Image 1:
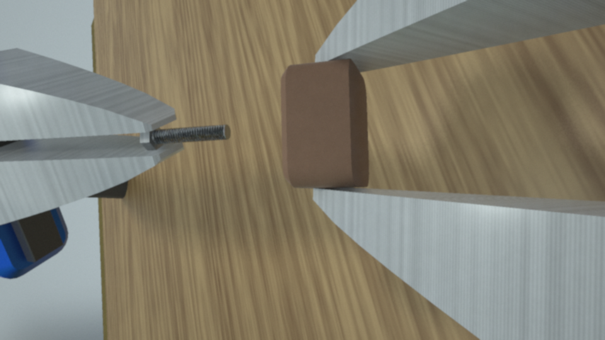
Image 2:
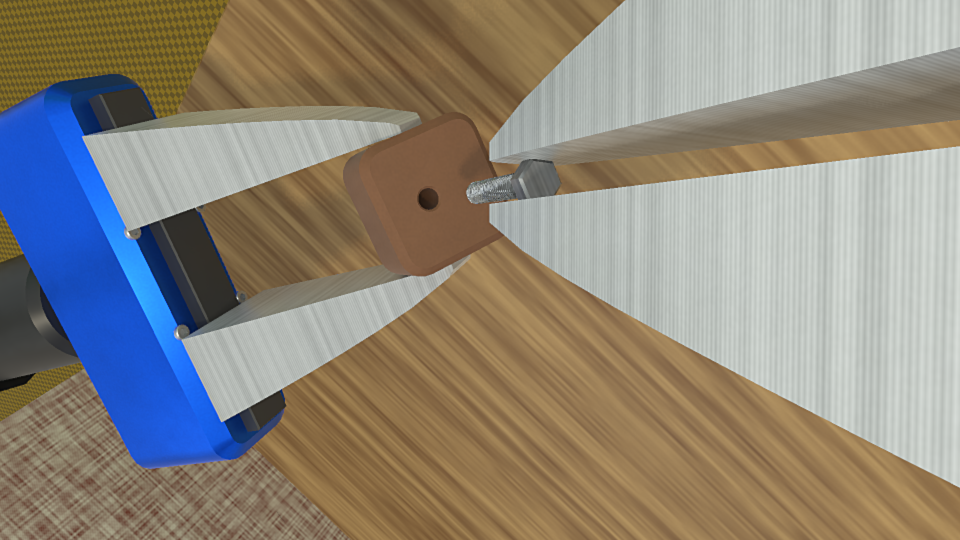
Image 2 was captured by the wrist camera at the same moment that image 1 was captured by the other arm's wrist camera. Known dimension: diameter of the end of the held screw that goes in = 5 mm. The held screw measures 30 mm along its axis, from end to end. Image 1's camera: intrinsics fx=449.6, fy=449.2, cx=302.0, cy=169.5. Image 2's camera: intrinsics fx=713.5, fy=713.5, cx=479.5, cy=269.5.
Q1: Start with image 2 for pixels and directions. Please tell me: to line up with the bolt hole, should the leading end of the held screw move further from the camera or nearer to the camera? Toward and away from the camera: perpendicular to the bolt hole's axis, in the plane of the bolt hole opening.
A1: Nearer
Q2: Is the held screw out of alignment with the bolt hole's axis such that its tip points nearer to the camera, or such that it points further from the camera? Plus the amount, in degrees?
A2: 0°
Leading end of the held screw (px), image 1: [227, 131]
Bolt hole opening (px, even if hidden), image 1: [293, 130]
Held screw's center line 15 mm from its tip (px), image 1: [185, 134]
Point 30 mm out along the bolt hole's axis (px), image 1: [202, 136]
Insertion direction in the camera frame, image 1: [0.96, -0.04, -0.28]
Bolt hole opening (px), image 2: [429, 198]
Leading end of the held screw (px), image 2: [476, 192]
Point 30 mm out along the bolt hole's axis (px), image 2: [477, 189]
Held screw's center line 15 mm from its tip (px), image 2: [506, 187]
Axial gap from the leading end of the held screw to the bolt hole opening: 22.5 mm
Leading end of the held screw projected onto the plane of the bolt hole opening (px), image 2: [440, 199]
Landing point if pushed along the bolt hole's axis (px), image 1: [295, 127]
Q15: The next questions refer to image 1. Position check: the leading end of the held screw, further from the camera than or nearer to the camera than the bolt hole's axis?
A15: Further
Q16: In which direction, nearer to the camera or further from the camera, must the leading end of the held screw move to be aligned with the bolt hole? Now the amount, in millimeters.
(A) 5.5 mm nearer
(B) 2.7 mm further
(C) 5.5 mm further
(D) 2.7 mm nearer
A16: D
